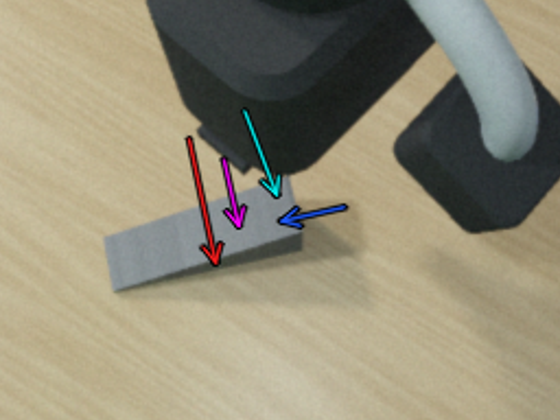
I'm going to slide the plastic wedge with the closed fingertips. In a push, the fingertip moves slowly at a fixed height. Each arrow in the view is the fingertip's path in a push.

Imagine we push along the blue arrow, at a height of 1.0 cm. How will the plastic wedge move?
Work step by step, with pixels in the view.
The push goes from (344, 207) to (281, 221).
In the view, it goes mostly left.
The center of mass is at (227, 233).
The push's line passes through the center of mass.
Pushing left, through the center of mass, slides it with almost no turn.
Answer: It slides along with almost no turn.
